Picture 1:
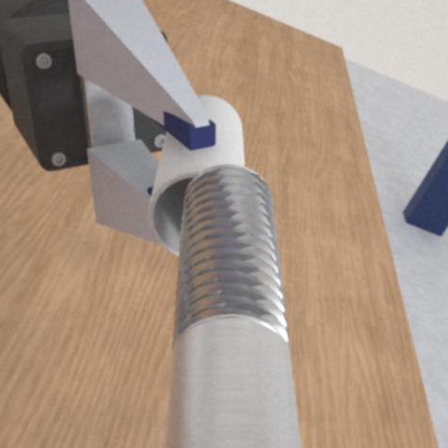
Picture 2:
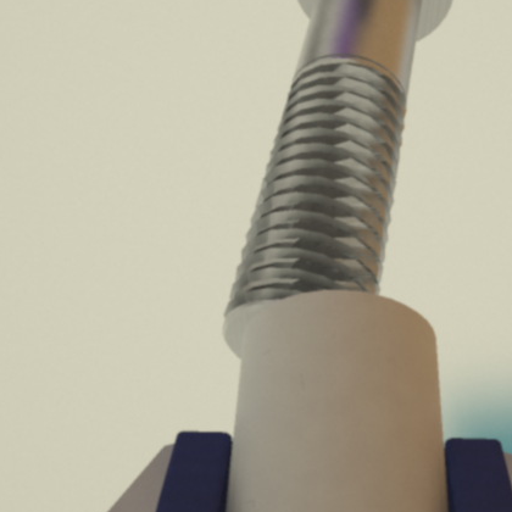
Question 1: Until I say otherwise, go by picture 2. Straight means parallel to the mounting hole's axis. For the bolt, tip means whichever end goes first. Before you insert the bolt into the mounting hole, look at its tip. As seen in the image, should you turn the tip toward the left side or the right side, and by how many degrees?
The right side, 8.1 degrees
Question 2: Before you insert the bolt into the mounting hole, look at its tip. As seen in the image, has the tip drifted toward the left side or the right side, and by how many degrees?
The left side, 8.1 degrees
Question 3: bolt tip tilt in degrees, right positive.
-8.1
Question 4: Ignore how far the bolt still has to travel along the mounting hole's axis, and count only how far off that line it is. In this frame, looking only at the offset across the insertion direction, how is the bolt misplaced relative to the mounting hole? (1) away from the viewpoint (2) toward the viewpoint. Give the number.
1
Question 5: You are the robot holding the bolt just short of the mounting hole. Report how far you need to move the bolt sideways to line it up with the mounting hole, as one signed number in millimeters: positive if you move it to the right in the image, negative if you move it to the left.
+5.6 mm
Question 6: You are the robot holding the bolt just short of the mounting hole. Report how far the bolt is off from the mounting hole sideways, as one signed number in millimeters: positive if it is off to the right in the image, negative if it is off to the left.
-5.6 mm
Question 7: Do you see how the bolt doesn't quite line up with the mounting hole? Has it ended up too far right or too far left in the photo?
It's ended up too far left.
